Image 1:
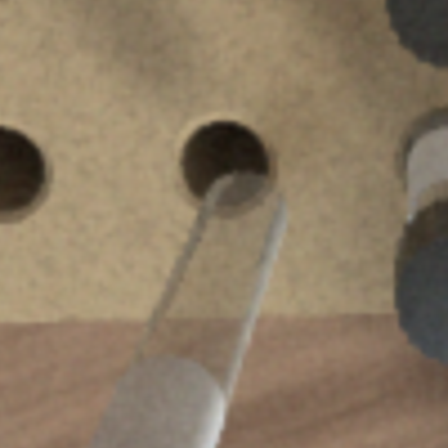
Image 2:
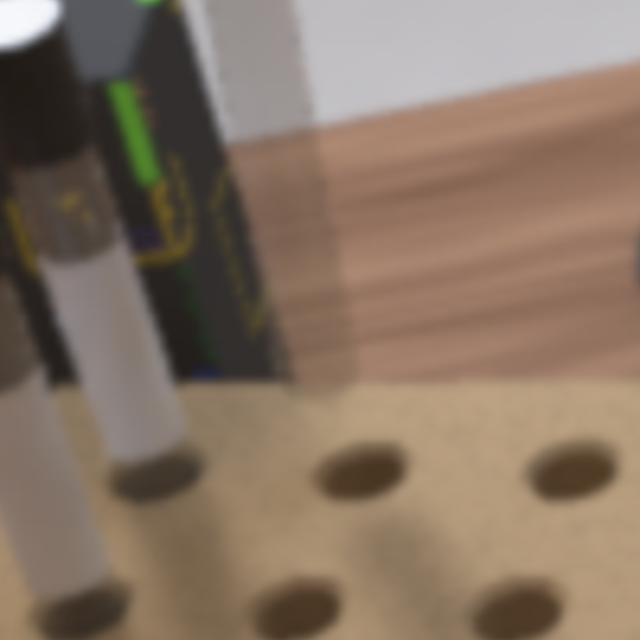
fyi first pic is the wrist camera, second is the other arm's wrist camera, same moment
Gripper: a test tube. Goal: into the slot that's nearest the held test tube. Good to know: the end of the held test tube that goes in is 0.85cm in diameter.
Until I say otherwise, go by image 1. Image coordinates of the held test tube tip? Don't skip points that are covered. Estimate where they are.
(246, 210)
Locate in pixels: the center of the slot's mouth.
(223, 165)
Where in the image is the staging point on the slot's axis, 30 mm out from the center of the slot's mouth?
(194, 234)
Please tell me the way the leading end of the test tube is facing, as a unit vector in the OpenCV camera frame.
[0.07, -0.32, 0.95]
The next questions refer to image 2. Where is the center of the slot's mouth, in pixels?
(362, 471)
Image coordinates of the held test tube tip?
(320, 382)
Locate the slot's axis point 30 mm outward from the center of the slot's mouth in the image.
(292, 230)
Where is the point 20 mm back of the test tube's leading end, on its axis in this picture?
(288, 211)
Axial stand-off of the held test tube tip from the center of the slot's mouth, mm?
9.7 mm
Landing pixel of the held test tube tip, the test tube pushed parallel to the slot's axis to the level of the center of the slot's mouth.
(342, 457)
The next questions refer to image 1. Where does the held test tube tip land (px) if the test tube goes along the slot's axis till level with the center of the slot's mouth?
(253, 189)
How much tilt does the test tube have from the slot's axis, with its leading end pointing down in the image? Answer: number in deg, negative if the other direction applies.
-5
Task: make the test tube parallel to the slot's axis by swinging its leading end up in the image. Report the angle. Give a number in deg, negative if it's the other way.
-5
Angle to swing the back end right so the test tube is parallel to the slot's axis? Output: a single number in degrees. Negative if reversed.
3
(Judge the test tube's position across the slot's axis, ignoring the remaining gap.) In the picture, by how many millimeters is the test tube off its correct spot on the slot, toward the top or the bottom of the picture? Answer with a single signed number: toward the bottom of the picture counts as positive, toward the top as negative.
+2.5 mm
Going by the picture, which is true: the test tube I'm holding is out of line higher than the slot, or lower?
lower
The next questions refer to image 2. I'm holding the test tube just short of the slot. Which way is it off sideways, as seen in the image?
Left.
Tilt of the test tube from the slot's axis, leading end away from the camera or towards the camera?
towards
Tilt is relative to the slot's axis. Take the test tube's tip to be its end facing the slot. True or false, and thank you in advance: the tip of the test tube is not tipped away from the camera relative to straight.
True
